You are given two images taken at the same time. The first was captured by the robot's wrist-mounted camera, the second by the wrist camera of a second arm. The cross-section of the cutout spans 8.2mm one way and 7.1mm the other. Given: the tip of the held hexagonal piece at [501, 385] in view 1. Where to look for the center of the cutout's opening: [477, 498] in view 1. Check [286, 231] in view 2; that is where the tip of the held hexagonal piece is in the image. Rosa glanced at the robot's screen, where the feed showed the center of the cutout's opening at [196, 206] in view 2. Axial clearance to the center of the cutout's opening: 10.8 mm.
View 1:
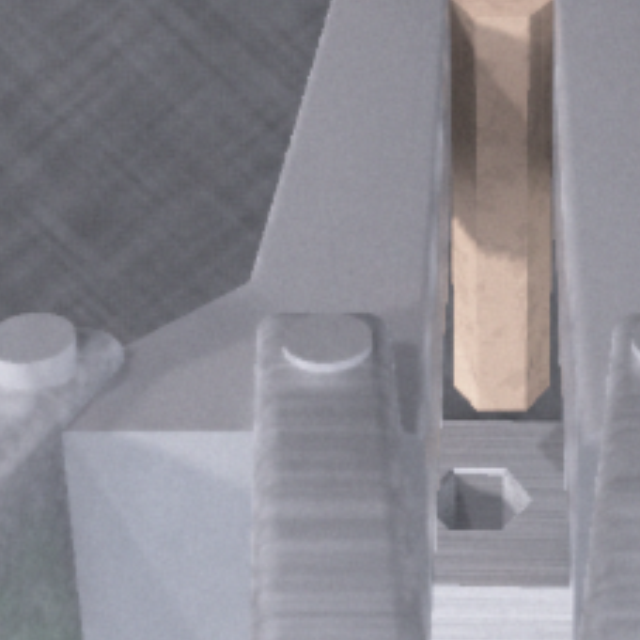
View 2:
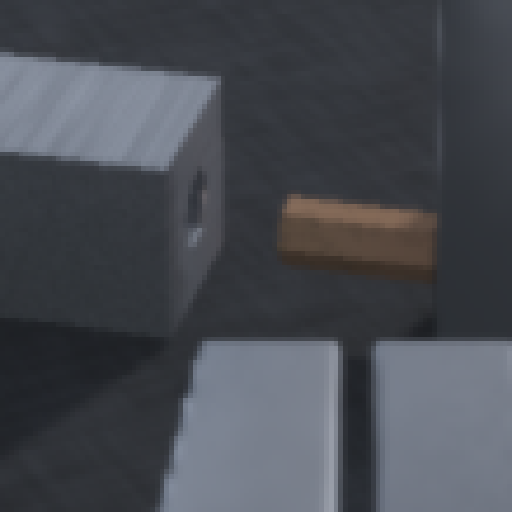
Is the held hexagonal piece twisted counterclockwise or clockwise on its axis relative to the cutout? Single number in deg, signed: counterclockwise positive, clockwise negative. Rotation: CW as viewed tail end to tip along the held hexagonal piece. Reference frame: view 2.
2
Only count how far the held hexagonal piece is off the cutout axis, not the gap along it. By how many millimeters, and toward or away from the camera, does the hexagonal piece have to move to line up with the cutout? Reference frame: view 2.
1.5 mm away from the camera.
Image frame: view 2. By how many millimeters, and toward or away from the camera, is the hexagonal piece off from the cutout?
1.5 mm toward the camera.
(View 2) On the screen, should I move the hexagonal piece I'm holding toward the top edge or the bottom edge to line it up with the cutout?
top
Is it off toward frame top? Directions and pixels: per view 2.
No
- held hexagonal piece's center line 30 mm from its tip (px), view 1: [501, 49]
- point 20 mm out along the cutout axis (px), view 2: [370, 227]
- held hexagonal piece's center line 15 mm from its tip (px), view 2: [418, 247]
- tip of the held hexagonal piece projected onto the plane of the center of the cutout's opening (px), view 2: [191, 219]
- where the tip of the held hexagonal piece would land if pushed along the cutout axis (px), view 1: [501, 494]
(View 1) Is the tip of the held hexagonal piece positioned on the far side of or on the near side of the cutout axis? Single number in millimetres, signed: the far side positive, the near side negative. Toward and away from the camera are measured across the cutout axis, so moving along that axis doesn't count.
0.5
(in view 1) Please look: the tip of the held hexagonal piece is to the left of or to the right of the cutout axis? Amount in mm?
right, 2.0 mm
